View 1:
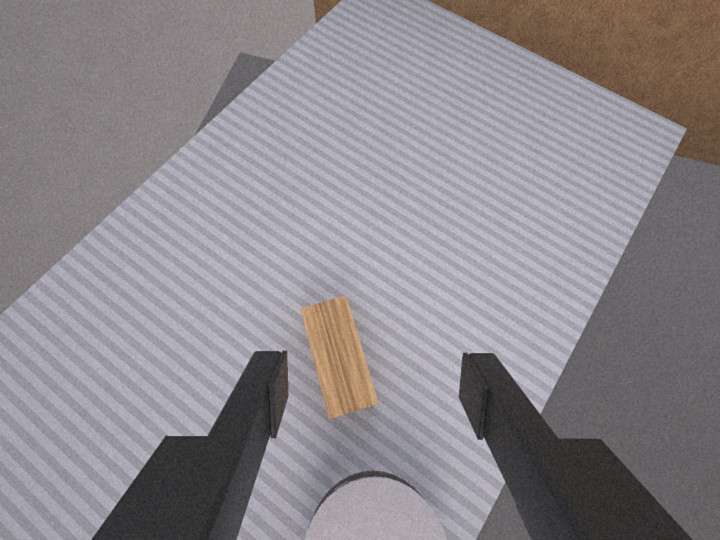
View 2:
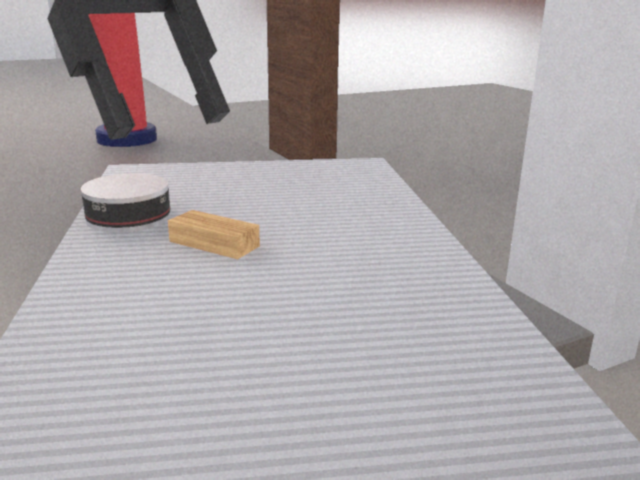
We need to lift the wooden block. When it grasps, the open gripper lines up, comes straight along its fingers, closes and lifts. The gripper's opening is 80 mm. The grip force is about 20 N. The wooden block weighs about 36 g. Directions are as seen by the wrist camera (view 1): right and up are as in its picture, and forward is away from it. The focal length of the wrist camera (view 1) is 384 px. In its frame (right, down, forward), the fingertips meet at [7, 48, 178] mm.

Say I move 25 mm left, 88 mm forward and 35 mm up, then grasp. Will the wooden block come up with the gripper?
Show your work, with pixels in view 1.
Open fingertips: [274, 288] and [390, 290]
Their height above the table: 41 mm
Way in: clear.
Between the pads: nothing. They close 16 mm short of it.
Answer: No

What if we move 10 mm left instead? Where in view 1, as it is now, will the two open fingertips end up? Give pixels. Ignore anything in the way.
[265, 373] and [437, 374]

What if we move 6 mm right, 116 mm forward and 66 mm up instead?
[324, 246] and [429, 248]
